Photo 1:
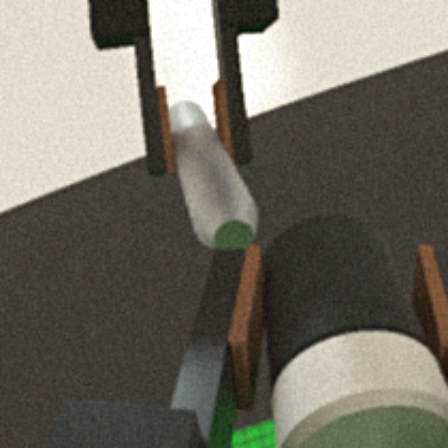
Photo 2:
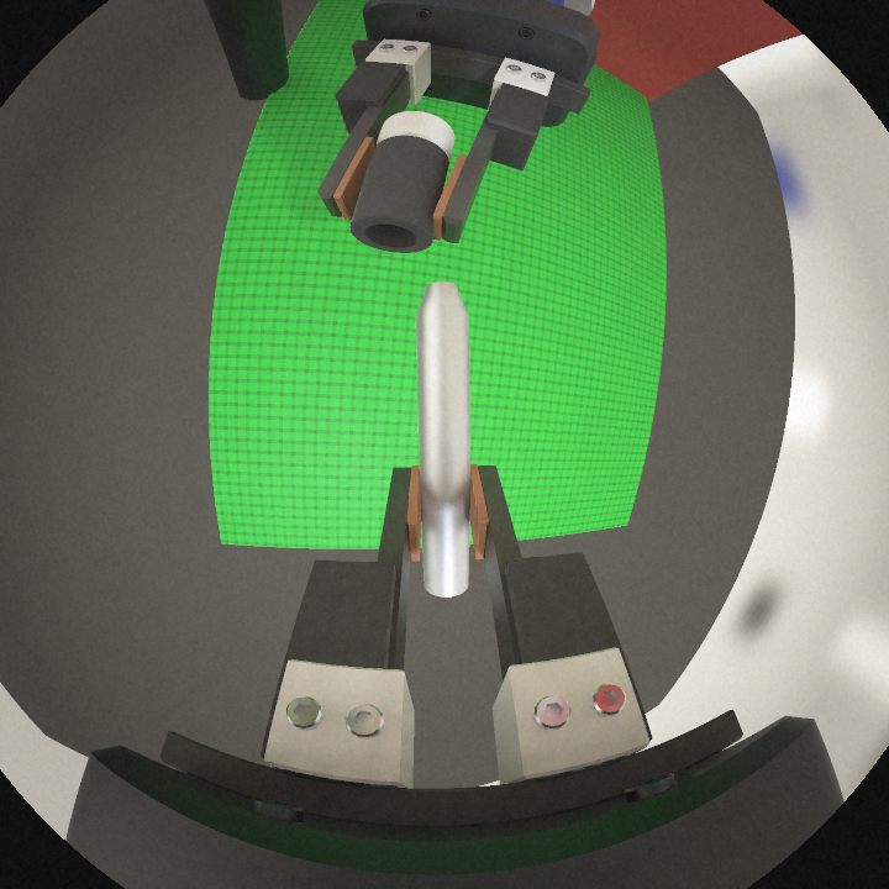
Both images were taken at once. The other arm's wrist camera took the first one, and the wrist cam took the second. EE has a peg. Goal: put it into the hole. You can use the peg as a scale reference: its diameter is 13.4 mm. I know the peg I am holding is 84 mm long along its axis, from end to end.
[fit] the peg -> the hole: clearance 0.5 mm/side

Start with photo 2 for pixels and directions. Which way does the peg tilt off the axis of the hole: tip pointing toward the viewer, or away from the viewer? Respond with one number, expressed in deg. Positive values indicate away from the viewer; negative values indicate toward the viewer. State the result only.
-2.3
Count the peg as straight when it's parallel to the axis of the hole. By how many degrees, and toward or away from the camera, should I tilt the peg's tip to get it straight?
2.3 degrees, away from the camera.
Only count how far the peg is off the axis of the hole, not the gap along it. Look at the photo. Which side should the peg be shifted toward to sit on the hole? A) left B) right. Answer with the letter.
A
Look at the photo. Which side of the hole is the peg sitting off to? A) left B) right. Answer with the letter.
B
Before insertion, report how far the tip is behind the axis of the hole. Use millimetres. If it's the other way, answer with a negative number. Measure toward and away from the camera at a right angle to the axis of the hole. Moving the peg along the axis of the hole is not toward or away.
-2.1
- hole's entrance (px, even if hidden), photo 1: [325, 270]
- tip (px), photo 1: [233, 238]
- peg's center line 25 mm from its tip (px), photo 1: [213, 188]
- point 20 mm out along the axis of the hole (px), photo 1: [311, 214]
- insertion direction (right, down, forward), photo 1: [0.14, 0.44, -0.89]
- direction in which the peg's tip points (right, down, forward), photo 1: [0.33, 0.36, -0.87]
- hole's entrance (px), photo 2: [390, 236]
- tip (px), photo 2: [441, 286]
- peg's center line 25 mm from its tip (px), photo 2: [443, 382]
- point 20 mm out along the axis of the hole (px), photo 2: [375, 305]
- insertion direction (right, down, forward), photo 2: [0.17, -0.98, -0.12]
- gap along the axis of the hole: 12.5 mm
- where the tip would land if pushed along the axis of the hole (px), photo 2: [449, 243]
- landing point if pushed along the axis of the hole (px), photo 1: [234, 276]
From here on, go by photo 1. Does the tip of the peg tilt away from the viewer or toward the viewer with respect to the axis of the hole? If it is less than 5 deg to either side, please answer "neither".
neither
